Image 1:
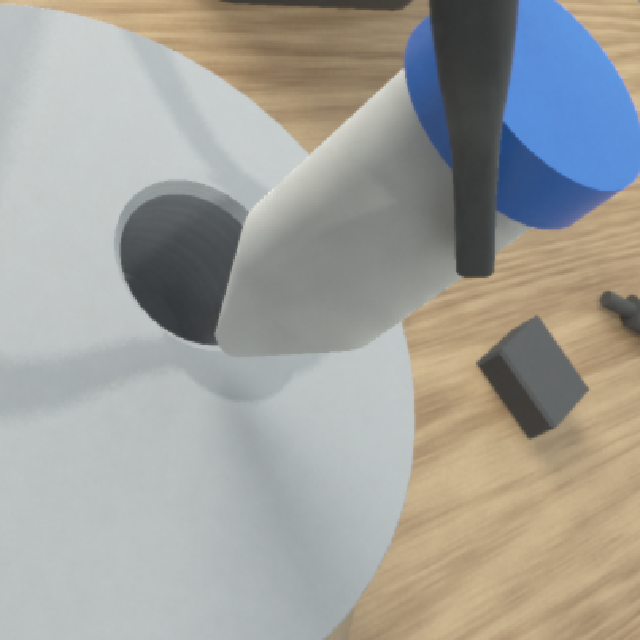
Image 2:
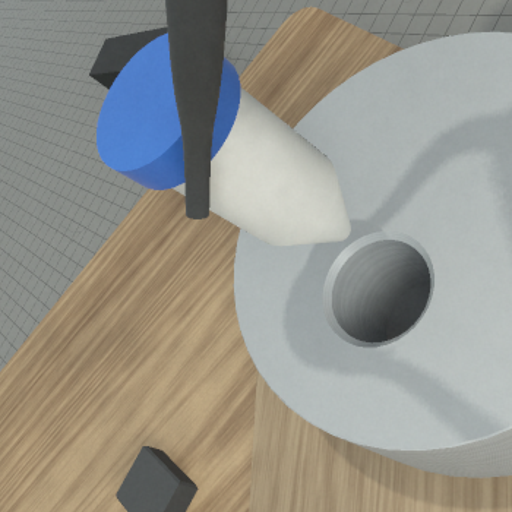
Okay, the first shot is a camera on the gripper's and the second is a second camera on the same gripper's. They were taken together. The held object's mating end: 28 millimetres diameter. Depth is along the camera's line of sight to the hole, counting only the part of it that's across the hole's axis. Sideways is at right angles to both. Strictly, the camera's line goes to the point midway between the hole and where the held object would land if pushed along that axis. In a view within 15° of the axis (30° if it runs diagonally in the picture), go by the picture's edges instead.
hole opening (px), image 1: (203,263)
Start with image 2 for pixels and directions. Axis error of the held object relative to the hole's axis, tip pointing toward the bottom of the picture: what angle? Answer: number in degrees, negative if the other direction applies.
-2
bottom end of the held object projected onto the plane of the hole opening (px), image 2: (353,239)
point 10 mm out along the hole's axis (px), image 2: (356,274)
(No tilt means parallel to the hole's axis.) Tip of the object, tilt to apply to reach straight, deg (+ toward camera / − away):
3°
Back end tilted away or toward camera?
toward
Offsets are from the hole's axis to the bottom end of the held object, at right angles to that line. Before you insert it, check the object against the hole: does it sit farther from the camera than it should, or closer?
Farther
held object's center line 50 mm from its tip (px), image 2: (232,155)
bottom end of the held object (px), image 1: (233,338)
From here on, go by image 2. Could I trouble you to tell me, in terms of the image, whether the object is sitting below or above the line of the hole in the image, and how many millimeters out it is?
Above, 7.1 mm
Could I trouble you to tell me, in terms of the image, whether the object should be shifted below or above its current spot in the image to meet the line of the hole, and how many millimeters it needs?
Below, 7.1 mm
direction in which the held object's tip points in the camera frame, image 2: [0.66, 0.39, 0.65]
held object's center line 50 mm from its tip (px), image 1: (417,189)
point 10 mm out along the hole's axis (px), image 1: (232,239)
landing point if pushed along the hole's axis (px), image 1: (212,354)
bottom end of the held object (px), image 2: (340,230)
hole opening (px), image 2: (375,287)
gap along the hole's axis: 7.1 mm
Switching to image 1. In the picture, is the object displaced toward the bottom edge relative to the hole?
Yes
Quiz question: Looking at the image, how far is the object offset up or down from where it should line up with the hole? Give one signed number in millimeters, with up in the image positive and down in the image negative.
-13.6 mm
